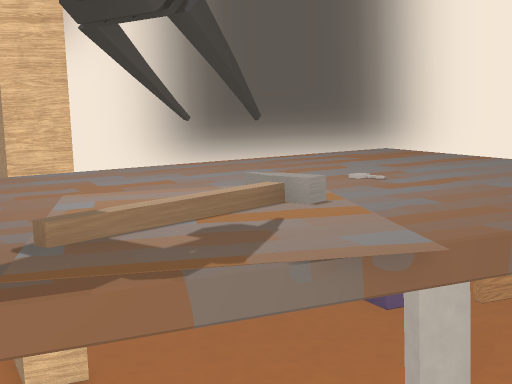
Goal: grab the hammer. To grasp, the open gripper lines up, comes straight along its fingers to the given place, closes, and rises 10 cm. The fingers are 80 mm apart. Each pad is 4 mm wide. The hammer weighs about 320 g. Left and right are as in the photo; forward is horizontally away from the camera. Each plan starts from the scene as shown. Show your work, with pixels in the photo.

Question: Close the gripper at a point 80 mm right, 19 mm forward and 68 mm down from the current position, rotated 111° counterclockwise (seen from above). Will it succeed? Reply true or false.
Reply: Open fingertips: (303, 199) and (332, 187)
Their height above the table: 8 mm
Way in: clear.
The fingers overlap it by 7 mm from their tips.
They meet a corner or a slope.
That's too steep for friction to hold.
Answer: false

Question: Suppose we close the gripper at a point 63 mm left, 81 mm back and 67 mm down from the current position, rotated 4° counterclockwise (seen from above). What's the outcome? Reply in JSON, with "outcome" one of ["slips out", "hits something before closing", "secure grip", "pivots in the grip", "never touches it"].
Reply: Open fingertips: (100, 214) and (172, 222)
Their height above the table: 8 mm
Way in: clear.
The fingers overlap it by 15 mm from their tips.
Width at the pads: 20 mm
Once gripped, the pads press on it head-on.
Weight: about 320 g
Center of mass: (272, 190)
That's more twist than the pads can resist.
Answer: {"outcome": "pivots in the grip"}

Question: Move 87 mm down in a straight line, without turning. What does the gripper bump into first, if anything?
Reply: Path of the gripper's tip: (221, 119) to (226, 222)
Height above the table: 75 mm to -12 mm
After 74 mm, a finger hits the table at (259, 212).
Answer: The table

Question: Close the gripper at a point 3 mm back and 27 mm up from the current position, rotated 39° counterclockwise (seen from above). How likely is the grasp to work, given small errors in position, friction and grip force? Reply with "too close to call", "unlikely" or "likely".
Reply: Open fingertips: (172, 87) and (268, 83)
Their height above the table: 103 mm
Way in: clear.
Between the pads: nothing. They close 111 mm short of it.
Answer: unlikely

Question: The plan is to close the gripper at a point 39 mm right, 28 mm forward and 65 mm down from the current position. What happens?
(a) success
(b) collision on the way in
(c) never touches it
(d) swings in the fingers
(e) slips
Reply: Open fingertips: (238, 188) and (305, 193)
Their height above the table: 10 mm
Way in: clear.
The fingers overlap it by 12 mm from their tips.
Width at the pads: 19 mm
Once gripped, the pads press on it head-on.
Weight: about 320 g
Center of mass: (272, 190)
The pads can hold that.
Answer: a
